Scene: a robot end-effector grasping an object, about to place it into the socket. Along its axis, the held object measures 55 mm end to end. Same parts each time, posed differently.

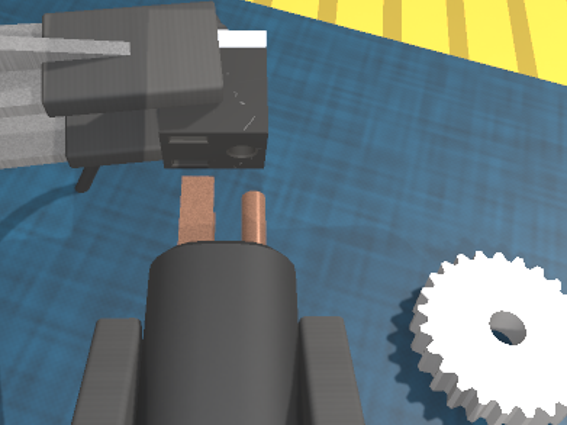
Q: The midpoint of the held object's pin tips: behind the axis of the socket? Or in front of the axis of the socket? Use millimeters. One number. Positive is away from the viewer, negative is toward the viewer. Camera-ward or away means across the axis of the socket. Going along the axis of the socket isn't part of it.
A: 0.4
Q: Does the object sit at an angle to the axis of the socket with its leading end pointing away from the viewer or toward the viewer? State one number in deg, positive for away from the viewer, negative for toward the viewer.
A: 15.0
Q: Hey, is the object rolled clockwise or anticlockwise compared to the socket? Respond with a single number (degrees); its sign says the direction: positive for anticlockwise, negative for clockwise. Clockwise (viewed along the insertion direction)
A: 0.9
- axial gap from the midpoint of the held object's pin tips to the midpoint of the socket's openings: 9.5 mm

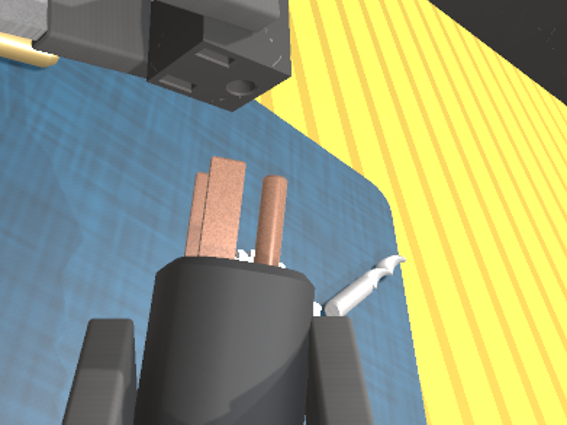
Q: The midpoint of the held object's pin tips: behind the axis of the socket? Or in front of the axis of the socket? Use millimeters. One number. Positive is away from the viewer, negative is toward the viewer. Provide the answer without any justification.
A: 1.5
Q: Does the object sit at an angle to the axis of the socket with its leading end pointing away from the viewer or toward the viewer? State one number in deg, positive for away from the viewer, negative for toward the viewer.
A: -8.4
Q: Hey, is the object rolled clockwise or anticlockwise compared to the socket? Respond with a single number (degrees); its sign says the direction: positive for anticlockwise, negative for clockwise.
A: 22.2
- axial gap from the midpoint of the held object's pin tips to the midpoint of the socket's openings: 19.6 mm

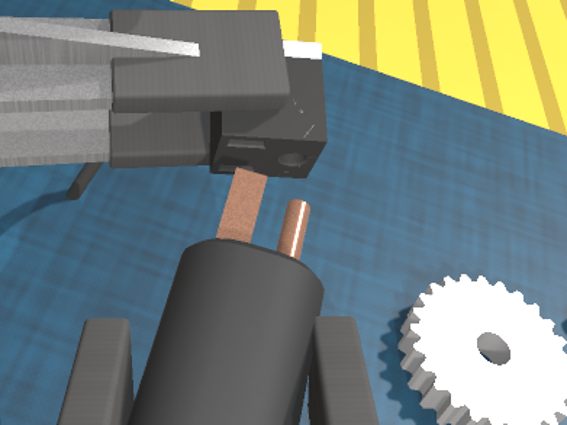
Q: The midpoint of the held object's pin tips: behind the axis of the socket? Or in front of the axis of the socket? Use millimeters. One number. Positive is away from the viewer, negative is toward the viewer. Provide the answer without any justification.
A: -3.9
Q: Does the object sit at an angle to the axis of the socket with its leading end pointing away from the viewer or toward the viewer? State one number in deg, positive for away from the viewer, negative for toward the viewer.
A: 11.1
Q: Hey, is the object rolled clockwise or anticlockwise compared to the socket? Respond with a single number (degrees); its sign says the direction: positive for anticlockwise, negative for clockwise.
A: 1.5
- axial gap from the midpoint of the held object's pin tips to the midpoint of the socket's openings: 10.1 mm

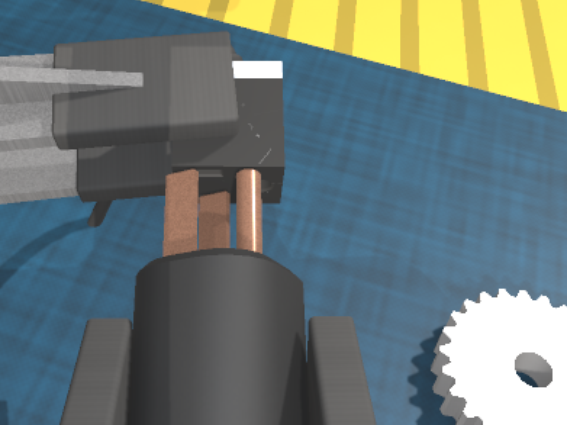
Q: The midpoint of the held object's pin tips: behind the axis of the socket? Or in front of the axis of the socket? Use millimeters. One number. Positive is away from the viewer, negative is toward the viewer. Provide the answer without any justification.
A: -5.9
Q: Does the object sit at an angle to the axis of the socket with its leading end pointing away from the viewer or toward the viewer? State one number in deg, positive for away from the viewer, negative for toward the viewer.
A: -0.2
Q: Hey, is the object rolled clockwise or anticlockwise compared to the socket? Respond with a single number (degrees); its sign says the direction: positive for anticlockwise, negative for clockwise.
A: 27.9
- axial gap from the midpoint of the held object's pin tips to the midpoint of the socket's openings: 0.9 mm

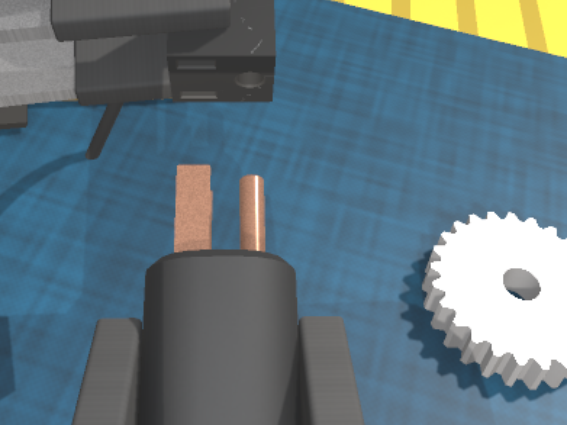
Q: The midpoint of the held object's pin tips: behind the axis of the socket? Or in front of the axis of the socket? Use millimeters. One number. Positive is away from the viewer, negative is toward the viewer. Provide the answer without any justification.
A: 0.0
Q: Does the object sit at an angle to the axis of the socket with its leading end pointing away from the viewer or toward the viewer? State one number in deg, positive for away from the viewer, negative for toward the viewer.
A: 0.0
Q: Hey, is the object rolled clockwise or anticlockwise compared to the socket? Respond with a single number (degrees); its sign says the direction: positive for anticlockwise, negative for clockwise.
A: 0.0
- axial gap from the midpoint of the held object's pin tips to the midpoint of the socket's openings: 22.2 mm

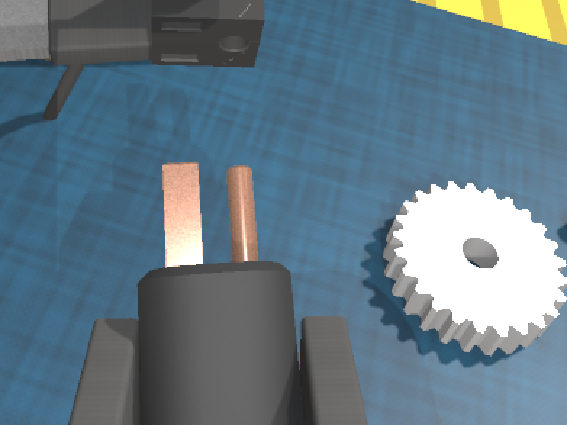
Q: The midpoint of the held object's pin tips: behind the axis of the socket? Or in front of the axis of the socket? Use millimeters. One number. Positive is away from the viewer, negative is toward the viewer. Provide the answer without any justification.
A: 0.0
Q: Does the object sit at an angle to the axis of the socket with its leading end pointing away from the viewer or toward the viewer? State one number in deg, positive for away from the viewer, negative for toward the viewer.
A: -8.7
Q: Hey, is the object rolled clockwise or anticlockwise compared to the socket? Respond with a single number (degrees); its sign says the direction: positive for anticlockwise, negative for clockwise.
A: 2.1
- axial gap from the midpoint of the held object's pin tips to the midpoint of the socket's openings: 27.3 mm

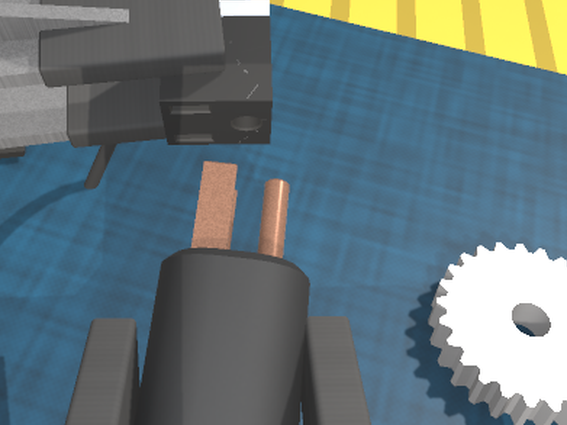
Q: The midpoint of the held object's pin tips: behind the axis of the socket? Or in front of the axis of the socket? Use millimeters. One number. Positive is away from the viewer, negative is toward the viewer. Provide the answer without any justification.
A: 0.3
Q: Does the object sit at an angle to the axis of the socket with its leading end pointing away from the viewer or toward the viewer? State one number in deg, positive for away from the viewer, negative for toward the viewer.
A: -0.3
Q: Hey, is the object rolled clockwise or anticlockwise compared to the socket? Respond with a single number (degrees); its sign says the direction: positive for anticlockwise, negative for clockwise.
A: -0.8
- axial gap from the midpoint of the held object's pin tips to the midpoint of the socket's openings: 11.9 mm

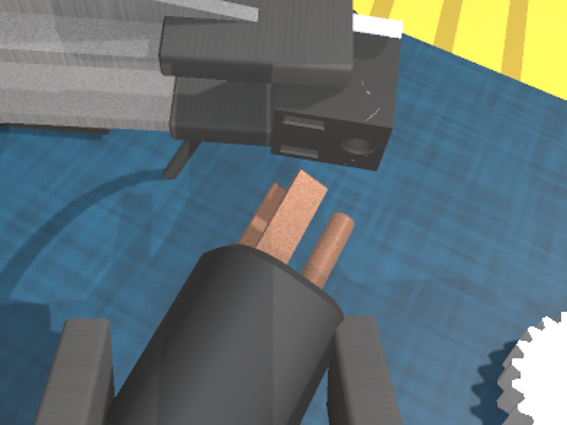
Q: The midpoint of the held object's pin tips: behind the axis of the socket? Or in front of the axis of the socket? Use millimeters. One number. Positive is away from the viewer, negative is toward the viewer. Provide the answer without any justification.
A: 6.5
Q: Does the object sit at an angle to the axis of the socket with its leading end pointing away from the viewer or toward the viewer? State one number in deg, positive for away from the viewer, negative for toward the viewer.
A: 1.1
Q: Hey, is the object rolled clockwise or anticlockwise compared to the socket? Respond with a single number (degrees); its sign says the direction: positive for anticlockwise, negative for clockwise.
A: -22.6
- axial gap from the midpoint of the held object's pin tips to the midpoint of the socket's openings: 9.5 mm
